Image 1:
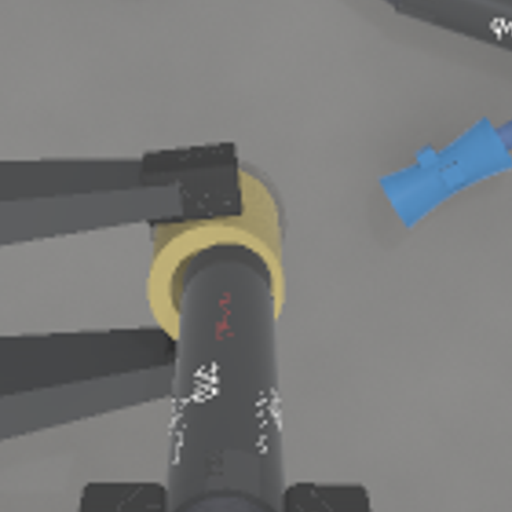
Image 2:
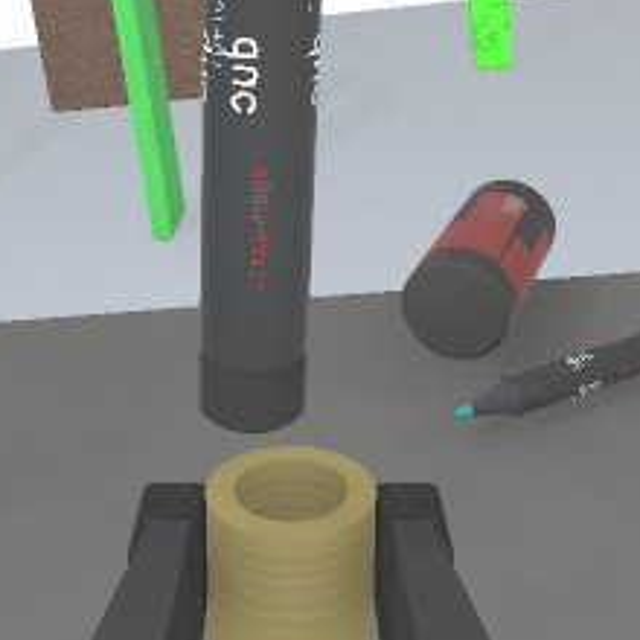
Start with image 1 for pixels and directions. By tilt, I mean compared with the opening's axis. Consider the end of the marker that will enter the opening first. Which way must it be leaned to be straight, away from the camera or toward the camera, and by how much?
Away from the camera, 2°
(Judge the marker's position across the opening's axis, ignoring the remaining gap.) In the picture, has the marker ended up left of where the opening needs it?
No
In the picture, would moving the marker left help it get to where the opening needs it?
Yes
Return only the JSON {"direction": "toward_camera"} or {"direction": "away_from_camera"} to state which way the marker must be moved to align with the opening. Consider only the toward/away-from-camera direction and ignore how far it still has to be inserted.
{"direction": "away_from_camera"}
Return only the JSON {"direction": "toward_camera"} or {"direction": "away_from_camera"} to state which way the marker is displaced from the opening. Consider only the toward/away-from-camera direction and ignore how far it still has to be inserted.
{"direction": "toward_camera"}
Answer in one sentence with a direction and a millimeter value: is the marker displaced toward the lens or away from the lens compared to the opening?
It is displaced 5.3 mm toward the lens.
